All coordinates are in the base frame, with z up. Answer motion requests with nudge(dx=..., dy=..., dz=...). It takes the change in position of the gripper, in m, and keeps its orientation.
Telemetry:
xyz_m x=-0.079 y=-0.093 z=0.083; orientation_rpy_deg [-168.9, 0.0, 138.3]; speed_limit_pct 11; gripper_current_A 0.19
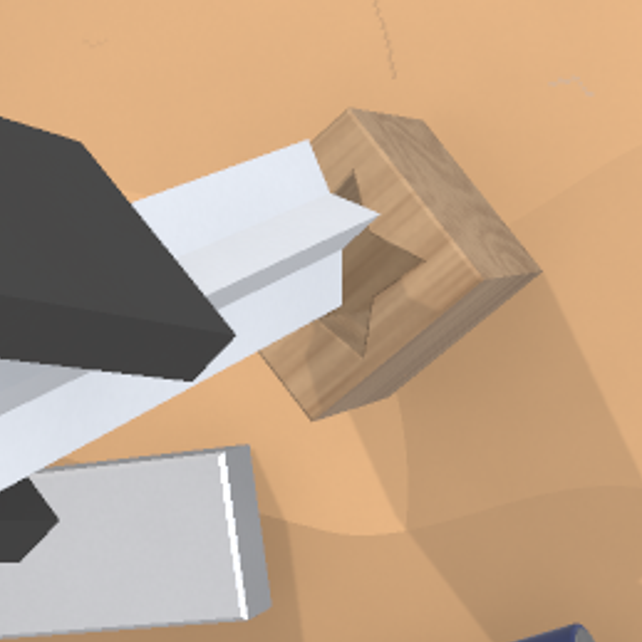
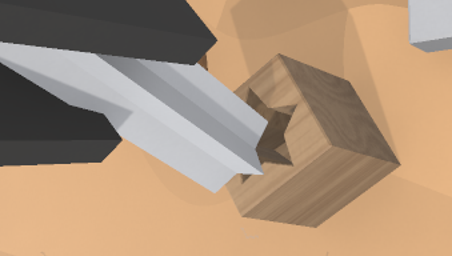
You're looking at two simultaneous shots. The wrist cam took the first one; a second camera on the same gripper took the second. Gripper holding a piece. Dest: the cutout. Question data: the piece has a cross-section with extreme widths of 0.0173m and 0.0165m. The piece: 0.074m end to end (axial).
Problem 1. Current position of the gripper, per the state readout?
x=-0.079 y=-0.093 z=0.083

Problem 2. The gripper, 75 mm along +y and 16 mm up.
nudge(dx=0.000, dy=0.075, dz=0.016)
